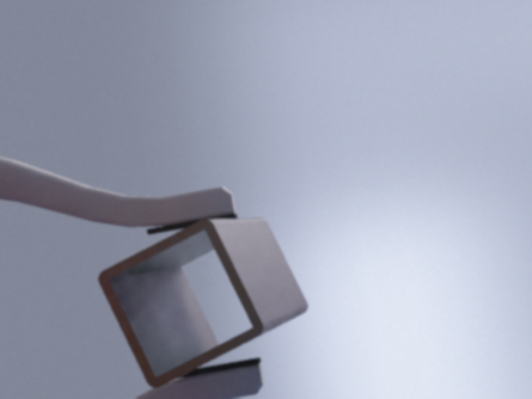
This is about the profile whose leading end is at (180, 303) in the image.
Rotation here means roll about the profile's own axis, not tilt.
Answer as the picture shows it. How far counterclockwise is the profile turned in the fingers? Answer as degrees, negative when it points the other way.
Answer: 17
